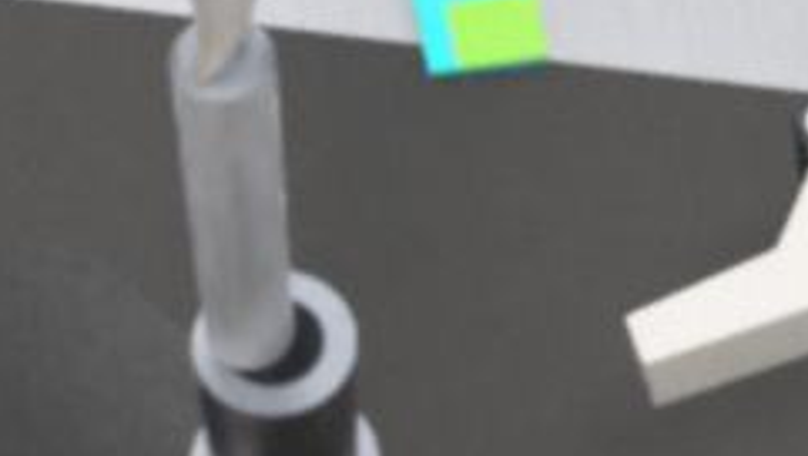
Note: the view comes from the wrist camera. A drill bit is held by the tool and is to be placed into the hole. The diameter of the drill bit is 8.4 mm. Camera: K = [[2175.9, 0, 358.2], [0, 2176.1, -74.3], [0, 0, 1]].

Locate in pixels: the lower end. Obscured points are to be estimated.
x=249, y=334
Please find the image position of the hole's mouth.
x=274, y=341
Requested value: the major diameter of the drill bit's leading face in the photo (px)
71
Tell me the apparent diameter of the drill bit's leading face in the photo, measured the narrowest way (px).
62
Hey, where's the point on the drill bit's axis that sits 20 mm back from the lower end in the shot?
x=238, y=217
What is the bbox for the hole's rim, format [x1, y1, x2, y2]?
[222, 296, 325, 387]
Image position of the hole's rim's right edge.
x=325, y=335
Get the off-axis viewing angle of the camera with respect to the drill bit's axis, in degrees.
30.4
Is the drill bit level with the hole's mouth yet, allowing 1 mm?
Yes
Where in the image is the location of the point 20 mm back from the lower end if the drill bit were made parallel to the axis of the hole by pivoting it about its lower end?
x=238, y=216
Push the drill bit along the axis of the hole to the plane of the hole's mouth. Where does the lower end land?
x=249, y=334
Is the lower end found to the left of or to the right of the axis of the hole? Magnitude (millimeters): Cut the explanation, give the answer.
2.2 mm left
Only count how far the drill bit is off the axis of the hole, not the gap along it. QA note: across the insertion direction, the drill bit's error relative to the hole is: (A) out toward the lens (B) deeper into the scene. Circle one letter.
B
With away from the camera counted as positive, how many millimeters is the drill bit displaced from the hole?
0.9 mm
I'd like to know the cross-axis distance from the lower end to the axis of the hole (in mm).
2.4
